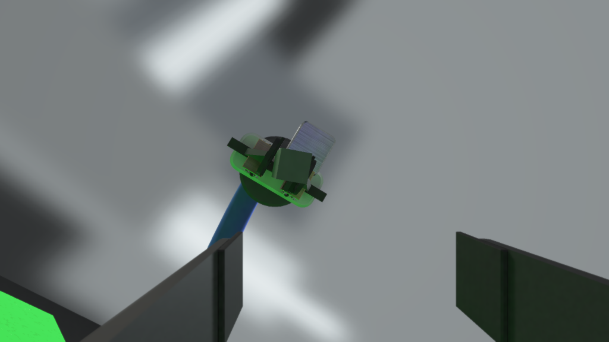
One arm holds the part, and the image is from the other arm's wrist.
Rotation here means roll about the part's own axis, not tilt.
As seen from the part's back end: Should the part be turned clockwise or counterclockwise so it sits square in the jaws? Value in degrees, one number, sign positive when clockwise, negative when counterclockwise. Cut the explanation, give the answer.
-21
